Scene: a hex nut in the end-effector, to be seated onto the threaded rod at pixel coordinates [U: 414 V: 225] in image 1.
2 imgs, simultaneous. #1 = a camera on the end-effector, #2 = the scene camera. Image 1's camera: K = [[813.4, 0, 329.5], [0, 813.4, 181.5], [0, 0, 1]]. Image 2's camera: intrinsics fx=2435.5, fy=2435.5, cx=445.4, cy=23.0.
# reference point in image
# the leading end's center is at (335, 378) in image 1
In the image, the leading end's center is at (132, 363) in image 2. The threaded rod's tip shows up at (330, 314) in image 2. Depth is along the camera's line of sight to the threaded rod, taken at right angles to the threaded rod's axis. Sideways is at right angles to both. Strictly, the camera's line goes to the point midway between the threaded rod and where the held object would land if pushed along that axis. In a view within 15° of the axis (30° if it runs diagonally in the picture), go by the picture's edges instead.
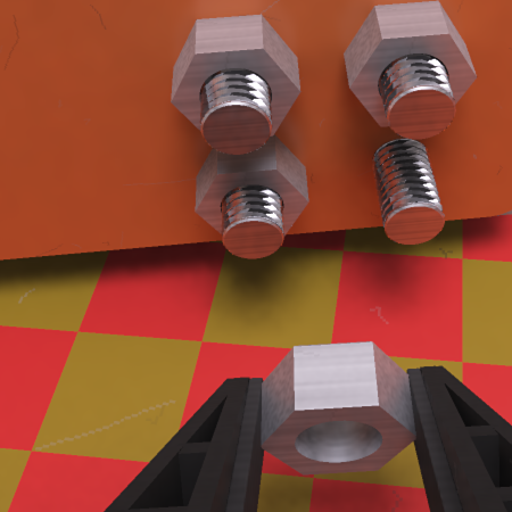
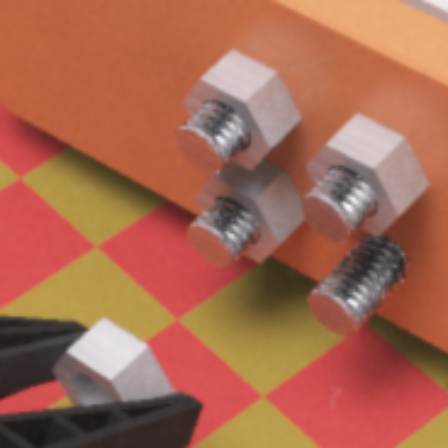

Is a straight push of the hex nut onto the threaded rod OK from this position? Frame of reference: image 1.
Not yet. Tilt the hex nut's rear end 2.4 degrees right, pivoting on its leading end. Shift the hex nut 1.43 cm right and 0.92 cm away from the camera. Then push it straight on.
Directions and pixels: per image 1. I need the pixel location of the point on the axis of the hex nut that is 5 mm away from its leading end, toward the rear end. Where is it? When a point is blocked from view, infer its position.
(337, 415)
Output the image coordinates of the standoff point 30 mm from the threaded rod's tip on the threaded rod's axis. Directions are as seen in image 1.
(451, 395)
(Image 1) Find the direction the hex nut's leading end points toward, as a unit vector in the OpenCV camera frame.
[-0.05, -0.71, 0.70]
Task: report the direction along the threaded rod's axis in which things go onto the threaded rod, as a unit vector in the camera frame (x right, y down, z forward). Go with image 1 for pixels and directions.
[-0.09, -0.71, 0.70]
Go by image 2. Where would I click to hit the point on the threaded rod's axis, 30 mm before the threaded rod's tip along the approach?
(213, 437)
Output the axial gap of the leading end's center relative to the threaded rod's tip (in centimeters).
3.03
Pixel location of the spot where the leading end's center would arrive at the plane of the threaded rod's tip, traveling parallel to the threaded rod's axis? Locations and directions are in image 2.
(254, 243)
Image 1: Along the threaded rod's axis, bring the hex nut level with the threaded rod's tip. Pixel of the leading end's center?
(316, 201)
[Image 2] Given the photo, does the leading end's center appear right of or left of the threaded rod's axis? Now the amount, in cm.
1.70 cm left
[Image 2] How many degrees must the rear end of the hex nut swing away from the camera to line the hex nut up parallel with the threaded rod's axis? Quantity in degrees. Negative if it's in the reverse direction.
-1.3
